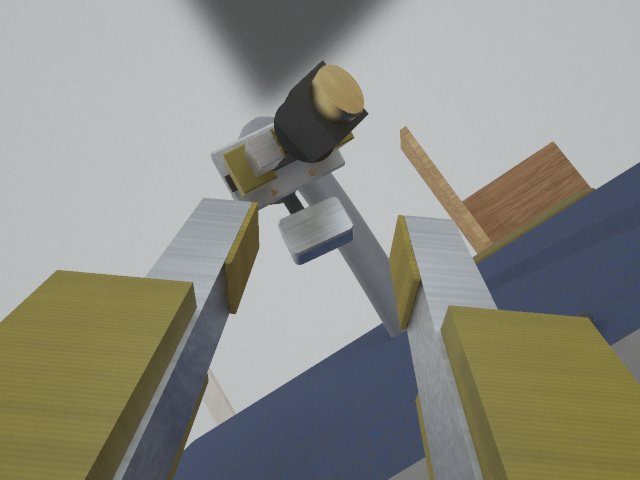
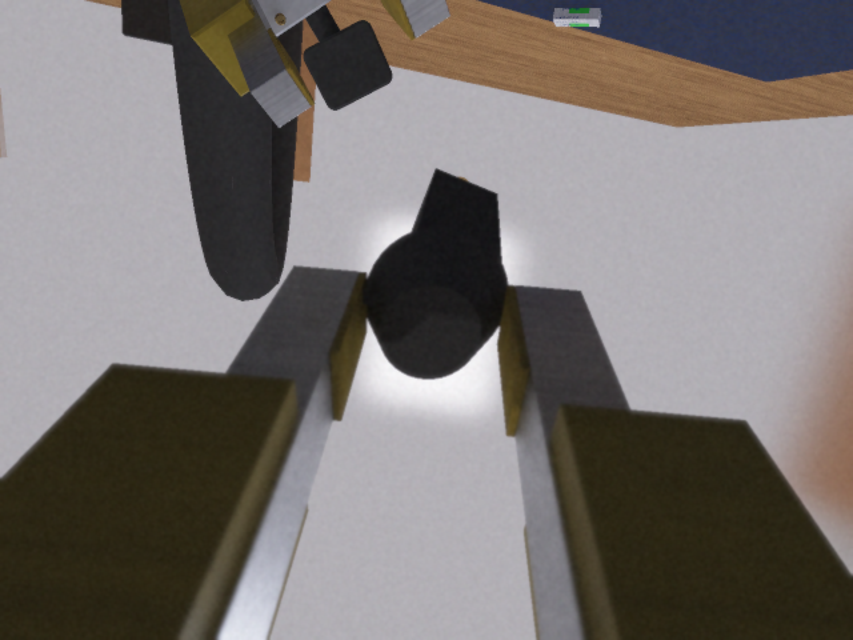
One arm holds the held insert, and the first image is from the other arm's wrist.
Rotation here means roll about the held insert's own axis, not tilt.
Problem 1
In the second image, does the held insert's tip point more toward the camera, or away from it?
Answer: away

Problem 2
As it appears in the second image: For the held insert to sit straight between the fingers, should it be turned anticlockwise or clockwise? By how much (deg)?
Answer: anticlockwise, 17°

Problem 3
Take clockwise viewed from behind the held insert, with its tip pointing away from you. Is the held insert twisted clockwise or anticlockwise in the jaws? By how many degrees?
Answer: clockwise, 17°

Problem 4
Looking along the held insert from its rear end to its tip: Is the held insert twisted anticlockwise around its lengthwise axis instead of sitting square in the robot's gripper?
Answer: no
